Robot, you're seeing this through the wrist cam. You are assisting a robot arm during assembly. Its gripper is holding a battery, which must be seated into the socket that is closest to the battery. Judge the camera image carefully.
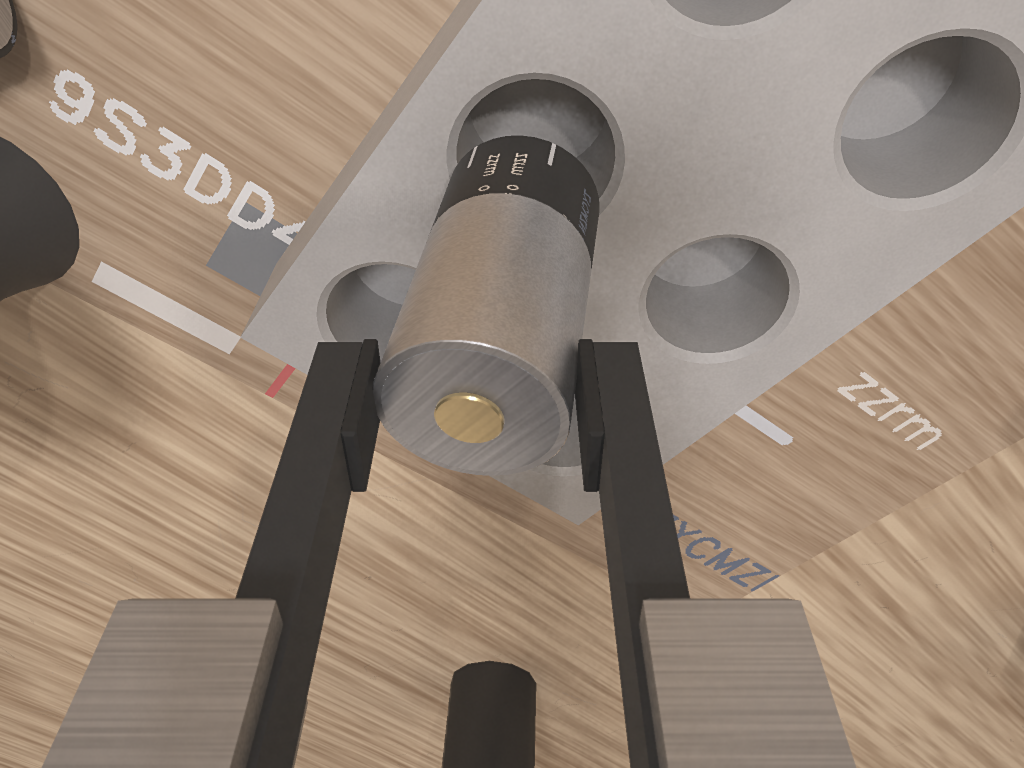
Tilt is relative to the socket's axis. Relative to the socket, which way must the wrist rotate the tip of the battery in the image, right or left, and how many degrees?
Left, 6 degrees
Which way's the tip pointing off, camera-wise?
Toward the camera.
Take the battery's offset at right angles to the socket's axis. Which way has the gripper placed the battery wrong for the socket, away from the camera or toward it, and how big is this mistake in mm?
Away from the camera, 5.1 mm.
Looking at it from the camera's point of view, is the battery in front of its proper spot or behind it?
behind
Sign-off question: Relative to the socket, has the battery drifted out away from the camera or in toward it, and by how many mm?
Out away from the camera, 5.1 mm
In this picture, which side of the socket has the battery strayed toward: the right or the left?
It has strayed toward the left.
